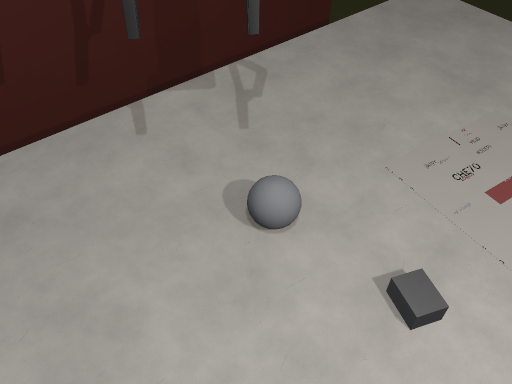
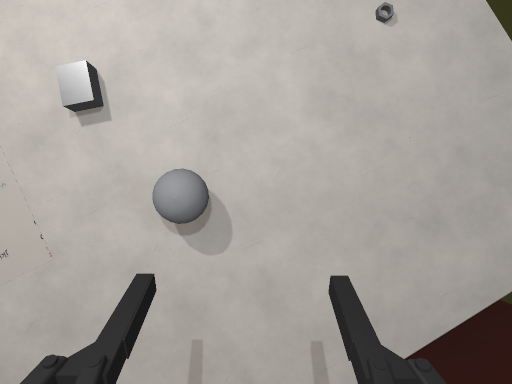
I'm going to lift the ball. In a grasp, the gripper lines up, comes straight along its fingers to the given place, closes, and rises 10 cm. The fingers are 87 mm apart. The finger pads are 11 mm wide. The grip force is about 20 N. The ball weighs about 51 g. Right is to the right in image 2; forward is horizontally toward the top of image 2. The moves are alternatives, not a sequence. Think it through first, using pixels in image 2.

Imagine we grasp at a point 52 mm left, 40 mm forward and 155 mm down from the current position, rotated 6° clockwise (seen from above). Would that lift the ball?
Open fingertips: (151, 195) and (238, 206)
Their height above the table: 31 mm
Way in: clear.
The fingers overlap it by 23 mm from their tips.
Width at the pads: 52 mm
Once gripped, the pads press on it about 15° from head-on.
Weight: about 51 g
Center of mass: (181, 196)
The pads can hold that.
Answer: Yes.

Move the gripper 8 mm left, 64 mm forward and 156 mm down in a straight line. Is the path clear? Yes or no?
Path of the gripper's tip: (242, 283) to (239, 176)
Height above the table: 186 mm to 30 mm
After 142 mm, a finger hits the ball at (183, 190).
Answer: No
